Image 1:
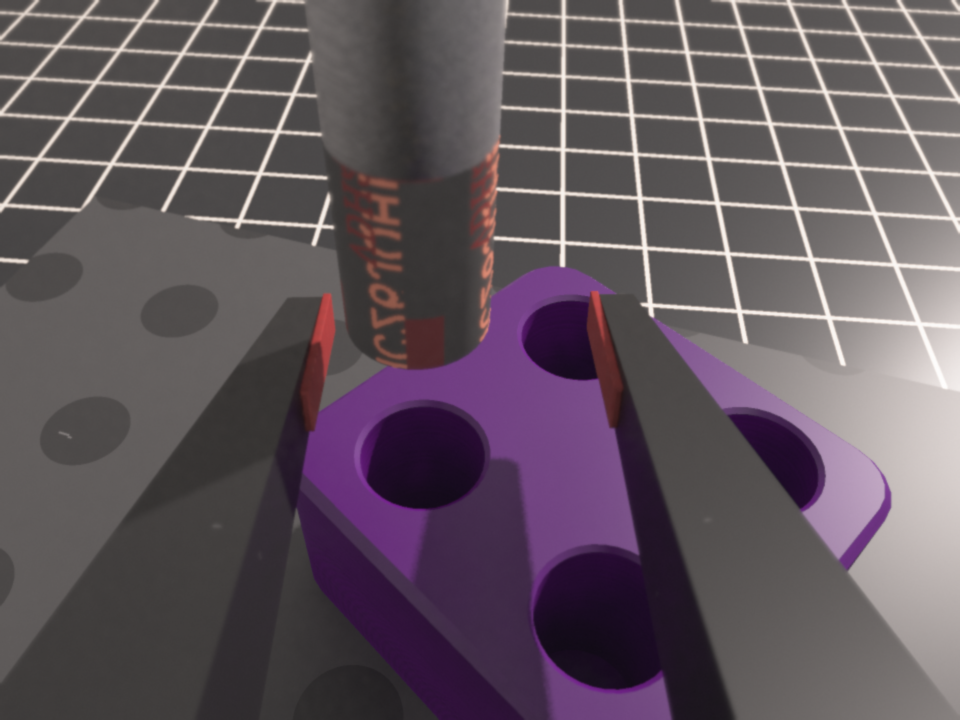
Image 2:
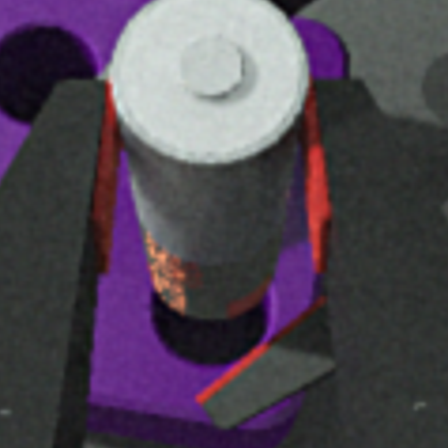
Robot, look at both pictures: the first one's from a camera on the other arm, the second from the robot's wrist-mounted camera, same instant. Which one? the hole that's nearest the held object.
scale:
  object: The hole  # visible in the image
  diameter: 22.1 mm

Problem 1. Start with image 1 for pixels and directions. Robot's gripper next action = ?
It's lined up and straight, so slide it straight in.
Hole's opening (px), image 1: (422, 452)
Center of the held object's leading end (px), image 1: (417, 318)
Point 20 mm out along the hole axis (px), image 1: (419, 377)
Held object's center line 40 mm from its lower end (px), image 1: (408, 62)
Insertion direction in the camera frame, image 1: [-0.02, 0.68, 0.73]
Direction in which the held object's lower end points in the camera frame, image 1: [-0.02, 0.68, 0.73]
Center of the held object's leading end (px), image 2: (212, 255)
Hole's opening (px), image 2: (213, 306)
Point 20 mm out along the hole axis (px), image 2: (213, 277)
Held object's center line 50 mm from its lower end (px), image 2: (211, 140)
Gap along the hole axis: 33 mm
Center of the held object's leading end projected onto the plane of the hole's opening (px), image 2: (213, 306)
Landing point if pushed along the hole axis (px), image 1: (422, 452)
